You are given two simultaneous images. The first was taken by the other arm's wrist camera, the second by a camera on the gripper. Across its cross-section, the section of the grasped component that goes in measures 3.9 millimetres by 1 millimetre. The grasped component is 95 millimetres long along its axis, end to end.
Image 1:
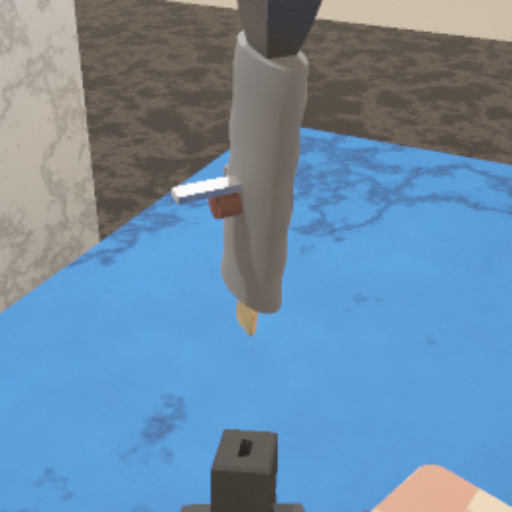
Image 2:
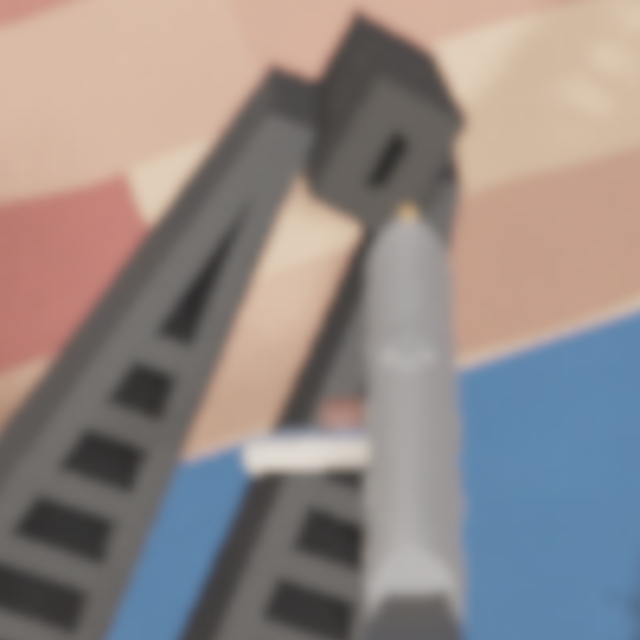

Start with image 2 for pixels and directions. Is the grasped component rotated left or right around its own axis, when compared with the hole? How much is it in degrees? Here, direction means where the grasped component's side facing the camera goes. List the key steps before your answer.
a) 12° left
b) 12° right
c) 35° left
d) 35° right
Across its tip, its midline runs from (403, 227) to (416, 227)
Matched to the hole, that would run from (404, 224) to (416, 230)
So it's rolled about 35° left
=> c

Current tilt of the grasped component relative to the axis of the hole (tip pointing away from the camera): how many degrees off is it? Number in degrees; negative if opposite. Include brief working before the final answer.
Tip at (410, 227)
30 mm back along its center line: (415, 563)
If it were straight, that would be at (465, 390)
The difference has a component of 162.7 px away from the camera
At about 17.6 px/mm, that's 162.7 / 17.6 = 9.2 mm
Its back end leans asin(9.2 / 30) = 18° that way, so its tip points toward the camera
=> -18

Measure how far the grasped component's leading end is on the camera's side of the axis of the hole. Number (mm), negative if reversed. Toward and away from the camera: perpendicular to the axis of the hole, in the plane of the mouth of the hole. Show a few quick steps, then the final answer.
Image 2: tip at (410, 227), hole at (388, 162)
Image 1: tip at (246, 327), hole at (245, 448)
Let g be the gap along the axis, d the offset away from image 2's camera, and s the offset to the right in image 2
s ≈ 0.0 mm
In image 2 it looks 4.3 mm out along the axis: 0.27 g + 0.96 d = 4.3
In image 1 it looks 13.8 mm out along the axis: 0.87 g - 0.37 d + 0.32 s = 13.8
Solving: g = 15.9 mm, d = 0.0 mm
=> 0.0
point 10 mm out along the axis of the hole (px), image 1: (246, 373)
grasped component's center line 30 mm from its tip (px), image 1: (268, 90)
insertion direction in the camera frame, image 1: [0.00, 0.96, 0.29]
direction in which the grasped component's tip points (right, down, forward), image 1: [-0.06, 0.79, 0.61]
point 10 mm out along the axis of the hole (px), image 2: (402, 201)
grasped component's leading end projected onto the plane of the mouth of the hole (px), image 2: (388, 162)
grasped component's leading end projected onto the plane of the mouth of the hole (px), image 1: (245, 448)
